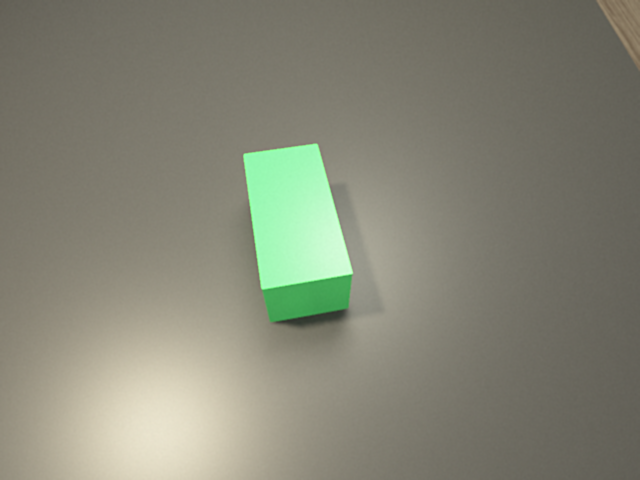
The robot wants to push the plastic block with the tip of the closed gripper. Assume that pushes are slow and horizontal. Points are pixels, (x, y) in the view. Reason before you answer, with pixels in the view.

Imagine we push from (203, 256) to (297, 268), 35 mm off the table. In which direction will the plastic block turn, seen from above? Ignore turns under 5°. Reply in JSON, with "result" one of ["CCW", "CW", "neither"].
Center of mass: (294, 228)
Looking along the push, its line passes 40 mm right of the center of mass.
Pushing on the right turns it counterclockwise.
Answer: {"result": "CCW"}
